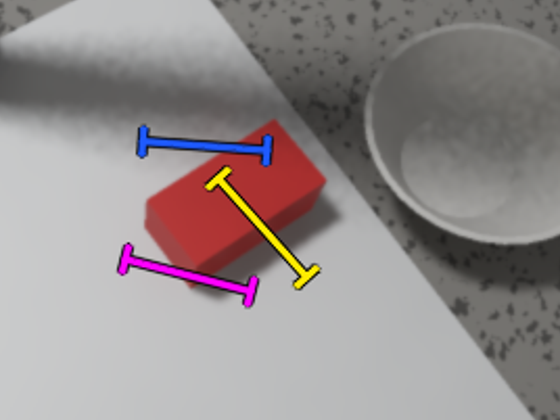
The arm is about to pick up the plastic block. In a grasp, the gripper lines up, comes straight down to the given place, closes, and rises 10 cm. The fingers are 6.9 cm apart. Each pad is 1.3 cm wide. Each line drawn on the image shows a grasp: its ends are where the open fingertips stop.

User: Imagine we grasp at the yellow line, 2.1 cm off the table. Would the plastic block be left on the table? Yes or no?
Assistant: Yes
